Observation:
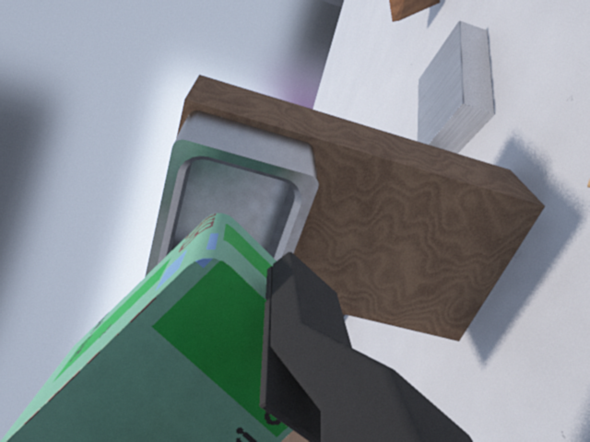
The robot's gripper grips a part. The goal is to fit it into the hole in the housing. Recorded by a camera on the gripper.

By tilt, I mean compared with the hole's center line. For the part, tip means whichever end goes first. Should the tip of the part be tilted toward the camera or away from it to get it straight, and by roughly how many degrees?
Toward the camera, 20°
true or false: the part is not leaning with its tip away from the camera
false
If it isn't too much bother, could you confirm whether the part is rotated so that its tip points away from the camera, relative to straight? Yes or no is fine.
Yes
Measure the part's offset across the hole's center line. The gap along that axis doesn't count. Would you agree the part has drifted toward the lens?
Yes
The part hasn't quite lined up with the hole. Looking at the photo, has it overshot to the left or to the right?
It has overshot to the left.
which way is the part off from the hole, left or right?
left
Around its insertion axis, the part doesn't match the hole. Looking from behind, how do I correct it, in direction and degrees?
Counter-clockwise by 30°
